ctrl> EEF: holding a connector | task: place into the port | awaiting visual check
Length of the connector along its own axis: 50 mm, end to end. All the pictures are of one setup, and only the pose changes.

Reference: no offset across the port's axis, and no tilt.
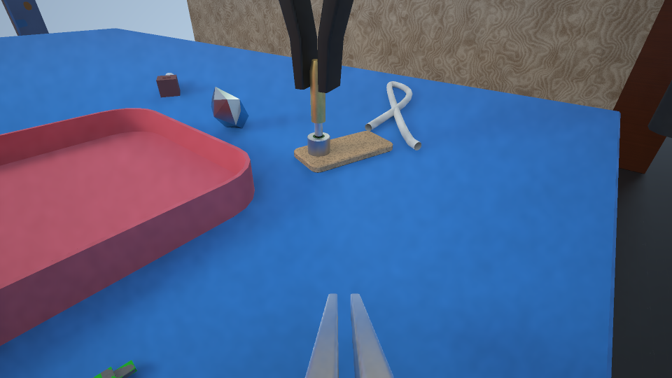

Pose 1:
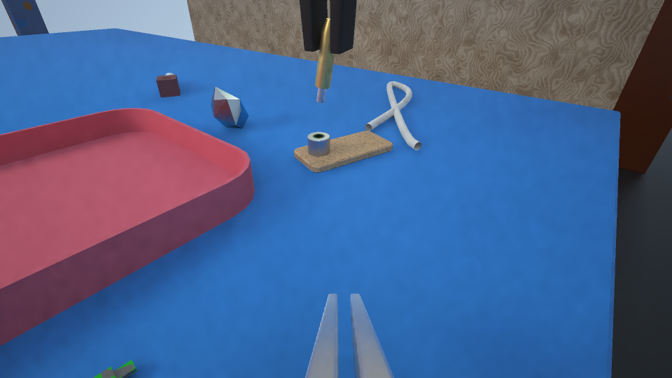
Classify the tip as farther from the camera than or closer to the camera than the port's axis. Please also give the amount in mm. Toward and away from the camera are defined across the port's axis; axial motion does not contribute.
farther, 2.3 mm
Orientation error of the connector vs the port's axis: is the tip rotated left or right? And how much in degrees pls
left, 8°
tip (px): x=320, y=102
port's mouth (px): x=318, y=136
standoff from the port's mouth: 23.3 mm

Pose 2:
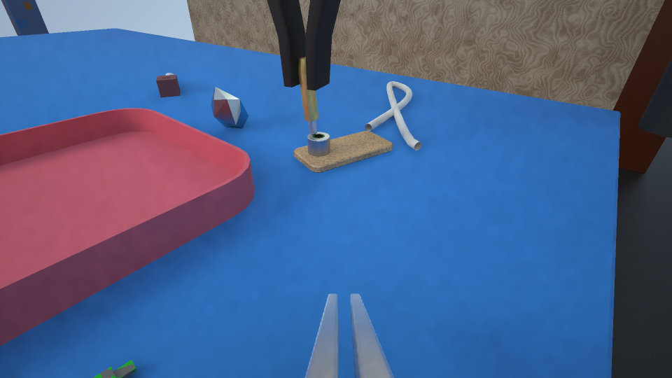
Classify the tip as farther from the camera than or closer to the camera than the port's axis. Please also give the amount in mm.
farther, 1.8 mm
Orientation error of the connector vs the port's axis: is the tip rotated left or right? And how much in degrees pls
right, 5°
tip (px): x=313, y=134
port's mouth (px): x=318, y=136
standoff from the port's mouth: 0.9 mm

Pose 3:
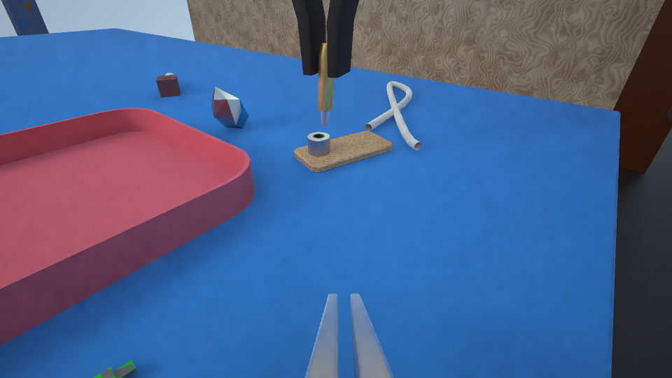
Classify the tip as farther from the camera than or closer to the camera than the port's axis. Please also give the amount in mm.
closer, 4.9 mm
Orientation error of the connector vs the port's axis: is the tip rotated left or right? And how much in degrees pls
left, 2°
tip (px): x=324, y=124
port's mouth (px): x=318, y=136
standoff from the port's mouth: 10.2 mm

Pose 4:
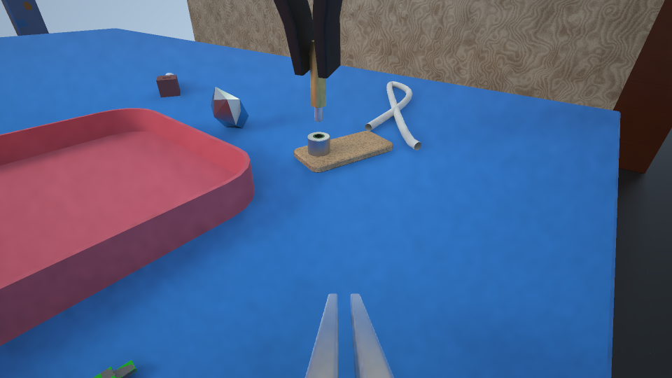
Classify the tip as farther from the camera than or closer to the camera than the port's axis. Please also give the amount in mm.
closer, 0.1 mm
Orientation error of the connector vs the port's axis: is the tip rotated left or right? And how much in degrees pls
0°
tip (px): x=318, y=121
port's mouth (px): x=318, y=136
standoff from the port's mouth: 11.0 mm

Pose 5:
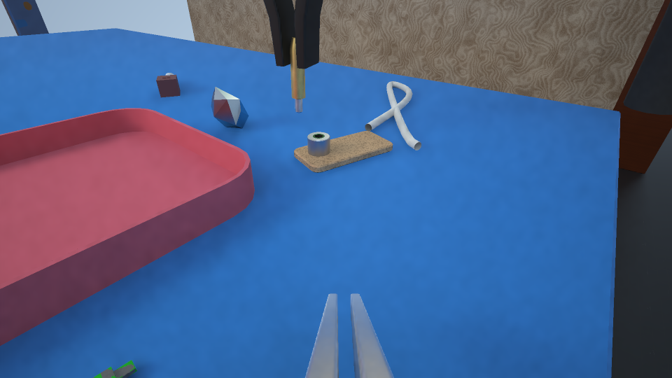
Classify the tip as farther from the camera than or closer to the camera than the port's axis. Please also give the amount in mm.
farther, 23.1 mm
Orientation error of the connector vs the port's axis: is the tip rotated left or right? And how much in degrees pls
left, 1°
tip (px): x=299, y=112
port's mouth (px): x=318, y=136
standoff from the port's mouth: 9.6 mm

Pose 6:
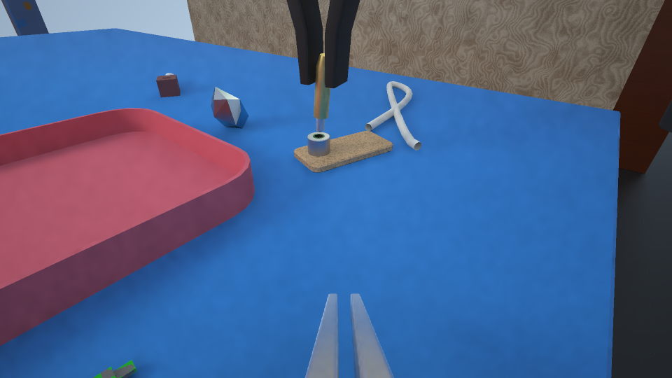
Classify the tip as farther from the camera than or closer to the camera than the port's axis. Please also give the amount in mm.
closer, 1.9 mm
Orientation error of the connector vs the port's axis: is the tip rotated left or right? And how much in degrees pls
left, 5°
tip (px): x=319, y=130
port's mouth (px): x=318, y=136
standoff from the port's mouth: 4.6 mm

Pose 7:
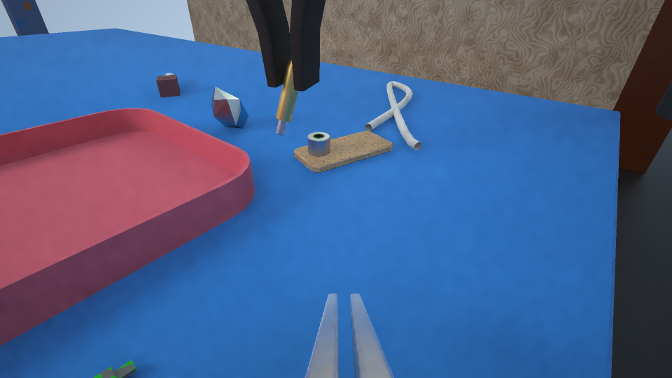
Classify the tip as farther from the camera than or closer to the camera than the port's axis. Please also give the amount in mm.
closer, 11.3 mm
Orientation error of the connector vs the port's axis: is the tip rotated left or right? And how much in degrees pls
left, 17°
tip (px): x=279, y=134
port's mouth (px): x=318, y=136
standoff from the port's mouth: 7.2 mm
